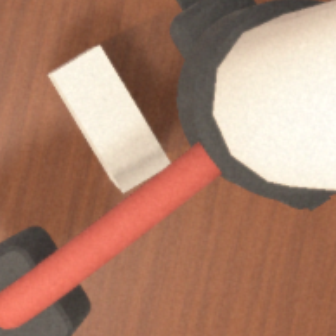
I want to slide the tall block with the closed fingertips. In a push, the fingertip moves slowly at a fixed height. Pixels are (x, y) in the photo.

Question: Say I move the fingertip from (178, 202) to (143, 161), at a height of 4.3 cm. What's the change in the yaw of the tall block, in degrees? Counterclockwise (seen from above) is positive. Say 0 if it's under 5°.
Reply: 0
